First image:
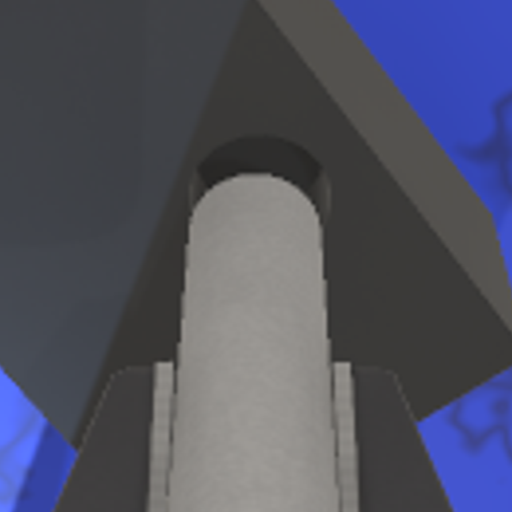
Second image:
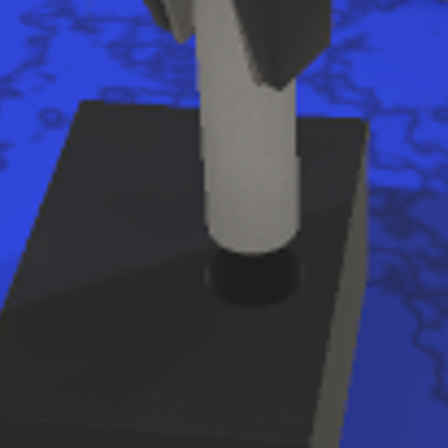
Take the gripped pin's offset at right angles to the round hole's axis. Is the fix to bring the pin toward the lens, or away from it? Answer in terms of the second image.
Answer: Toward the lens, 0.8 mm.
